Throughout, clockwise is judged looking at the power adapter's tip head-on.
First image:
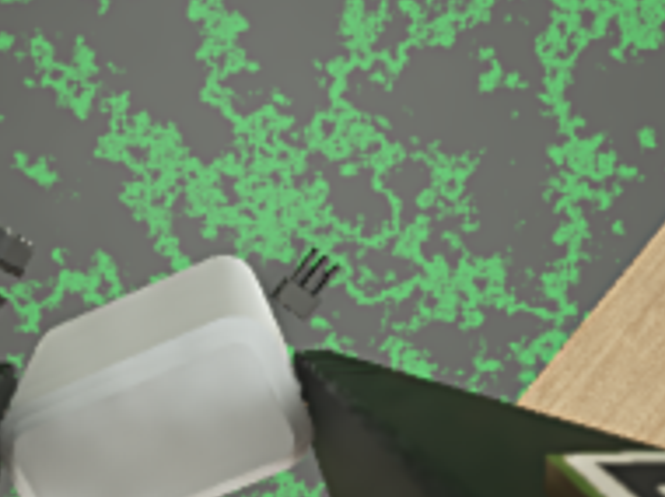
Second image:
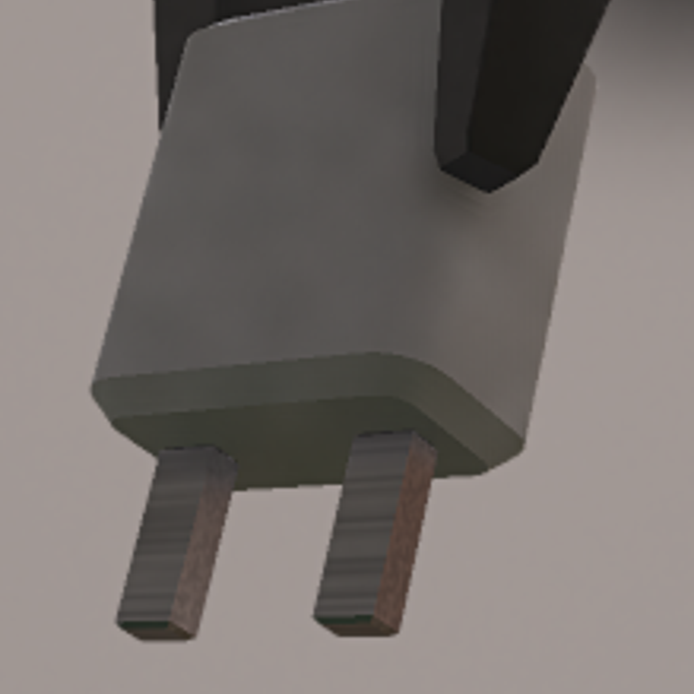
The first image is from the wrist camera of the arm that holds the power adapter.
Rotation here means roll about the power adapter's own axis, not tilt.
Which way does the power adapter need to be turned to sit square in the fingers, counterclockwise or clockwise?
counterclockwise
